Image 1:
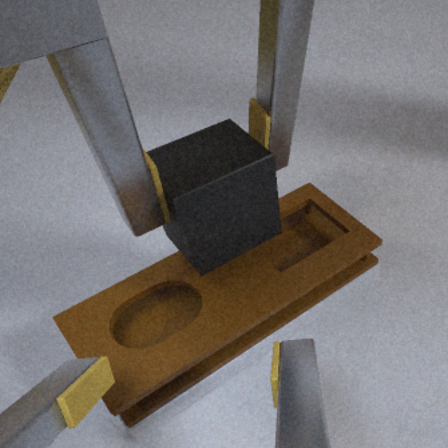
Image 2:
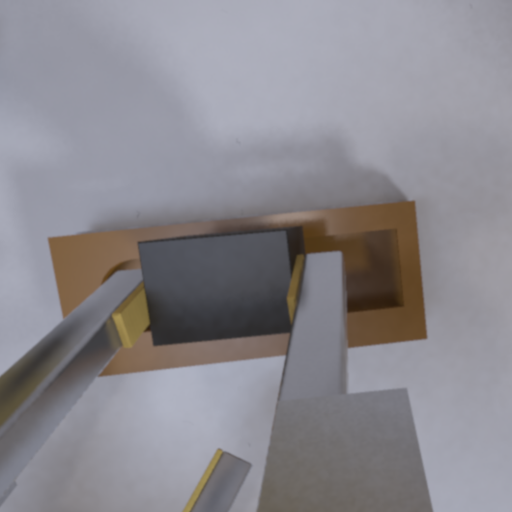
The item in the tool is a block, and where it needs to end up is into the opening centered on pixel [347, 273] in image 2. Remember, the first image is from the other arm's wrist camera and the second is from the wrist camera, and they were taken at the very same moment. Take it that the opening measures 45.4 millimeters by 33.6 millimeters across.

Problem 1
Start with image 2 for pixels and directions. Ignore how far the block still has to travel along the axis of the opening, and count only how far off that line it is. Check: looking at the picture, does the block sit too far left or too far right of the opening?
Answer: Too far left

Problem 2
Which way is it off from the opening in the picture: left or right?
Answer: Left

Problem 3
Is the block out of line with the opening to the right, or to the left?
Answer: left

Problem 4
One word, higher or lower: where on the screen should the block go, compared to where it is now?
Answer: lower
